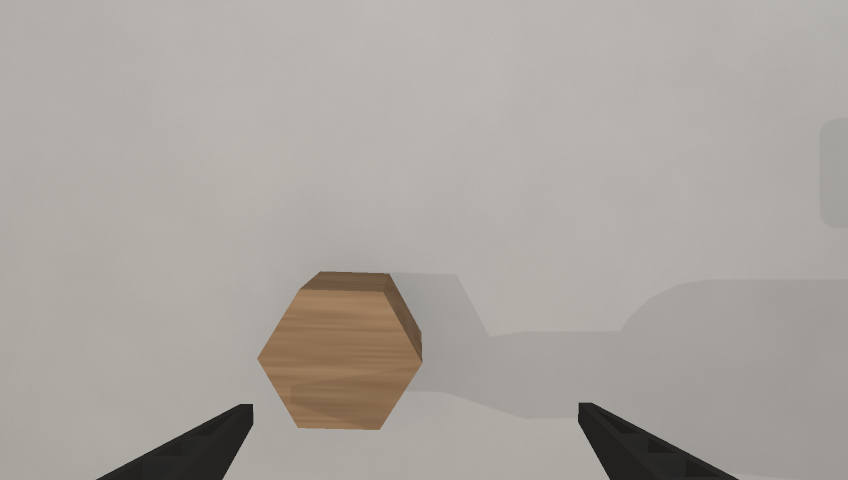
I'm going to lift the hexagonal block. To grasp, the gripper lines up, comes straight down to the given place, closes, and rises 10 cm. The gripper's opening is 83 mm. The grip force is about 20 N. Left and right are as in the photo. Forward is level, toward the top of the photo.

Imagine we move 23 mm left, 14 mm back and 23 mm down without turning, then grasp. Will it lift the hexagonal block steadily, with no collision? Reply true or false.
false
